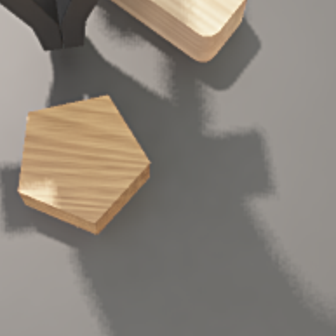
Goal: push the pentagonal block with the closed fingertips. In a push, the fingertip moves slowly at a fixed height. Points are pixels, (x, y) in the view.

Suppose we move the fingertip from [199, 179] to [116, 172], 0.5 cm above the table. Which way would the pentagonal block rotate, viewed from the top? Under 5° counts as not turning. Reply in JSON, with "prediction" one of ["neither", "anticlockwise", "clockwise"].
{"prediction": "neither"}
